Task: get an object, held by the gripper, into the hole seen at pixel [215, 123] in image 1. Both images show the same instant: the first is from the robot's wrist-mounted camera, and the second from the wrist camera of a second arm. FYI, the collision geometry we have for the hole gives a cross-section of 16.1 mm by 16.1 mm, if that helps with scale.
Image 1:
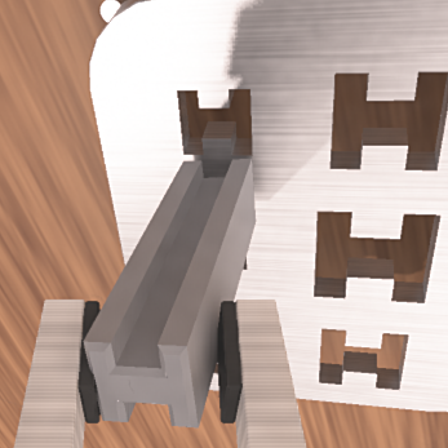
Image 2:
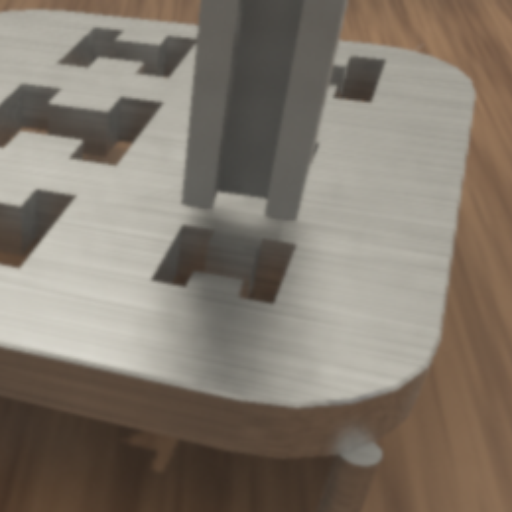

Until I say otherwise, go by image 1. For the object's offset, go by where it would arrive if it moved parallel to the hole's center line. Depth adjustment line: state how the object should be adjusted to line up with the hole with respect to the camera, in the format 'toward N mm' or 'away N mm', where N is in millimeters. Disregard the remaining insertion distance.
toward 14 mm
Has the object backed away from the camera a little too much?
Yes
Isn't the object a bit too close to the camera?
No
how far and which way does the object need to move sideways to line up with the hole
6 mm left
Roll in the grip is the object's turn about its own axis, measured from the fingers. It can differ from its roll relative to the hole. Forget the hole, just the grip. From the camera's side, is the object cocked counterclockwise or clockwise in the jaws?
counterclockwise
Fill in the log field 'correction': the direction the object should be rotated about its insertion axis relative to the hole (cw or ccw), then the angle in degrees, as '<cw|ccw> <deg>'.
cw 3
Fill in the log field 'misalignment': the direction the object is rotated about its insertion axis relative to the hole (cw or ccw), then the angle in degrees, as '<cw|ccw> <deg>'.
ccw 3
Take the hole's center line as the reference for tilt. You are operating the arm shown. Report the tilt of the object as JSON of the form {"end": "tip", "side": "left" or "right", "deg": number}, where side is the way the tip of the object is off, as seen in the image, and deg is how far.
{"end": "tip", "side": "right", "deg": 3}
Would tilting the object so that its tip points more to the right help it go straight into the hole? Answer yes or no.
no
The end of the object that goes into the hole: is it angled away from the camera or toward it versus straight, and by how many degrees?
Away from the camera, 8°
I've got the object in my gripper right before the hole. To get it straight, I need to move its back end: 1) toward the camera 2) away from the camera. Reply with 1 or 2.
2
